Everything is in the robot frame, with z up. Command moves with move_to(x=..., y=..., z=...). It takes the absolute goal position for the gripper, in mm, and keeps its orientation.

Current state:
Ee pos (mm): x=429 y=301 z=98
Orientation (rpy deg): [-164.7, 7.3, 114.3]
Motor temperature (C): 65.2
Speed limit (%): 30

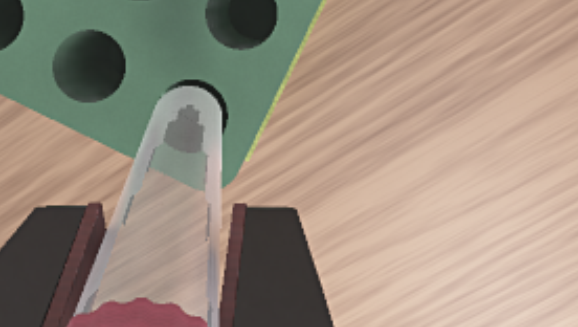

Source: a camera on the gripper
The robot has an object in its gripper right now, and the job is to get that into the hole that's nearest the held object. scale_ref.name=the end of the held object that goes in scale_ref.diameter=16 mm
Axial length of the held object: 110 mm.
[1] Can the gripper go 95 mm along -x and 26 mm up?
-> move_to(x=334, y=301, z=124)
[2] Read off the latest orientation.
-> [-164.7, 7.3, 114.3]
